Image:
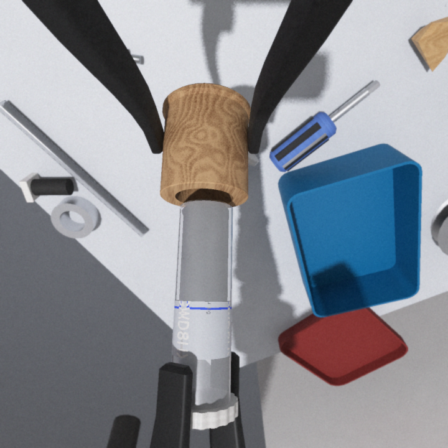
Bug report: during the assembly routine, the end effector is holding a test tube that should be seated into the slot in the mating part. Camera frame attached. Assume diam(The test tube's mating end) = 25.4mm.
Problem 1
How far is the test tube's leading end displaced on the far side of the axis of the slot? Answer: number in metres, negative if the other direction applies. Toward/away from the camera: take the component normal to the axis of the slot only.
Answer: 0.0052
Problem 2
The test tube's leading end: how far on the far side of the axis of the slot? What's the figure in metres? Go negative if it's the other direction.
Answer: 0.0052
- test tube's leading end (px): [206, 206]
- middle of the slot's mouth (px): [204, 198]
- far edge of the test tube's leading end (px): [206, 212]
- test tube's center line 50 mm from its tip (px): [202, 314]
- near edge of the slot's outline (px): [204, 188]
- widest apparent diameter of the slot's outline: 58 px
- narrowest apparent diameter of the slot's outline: 18 px
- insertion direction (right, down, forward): [0.02, -0.98, 0.22]
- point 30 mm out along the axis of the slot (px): [202, 262]
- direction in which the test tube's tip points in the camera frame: [0.02, -0.97, 0.22]
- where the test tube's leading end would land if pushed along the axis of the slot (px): [206, 201]
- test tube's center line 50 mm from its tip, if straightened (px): [203, 314]
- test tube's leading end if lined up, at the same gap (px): [204, 203]
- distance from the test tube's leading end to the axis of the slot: 0.0053 m
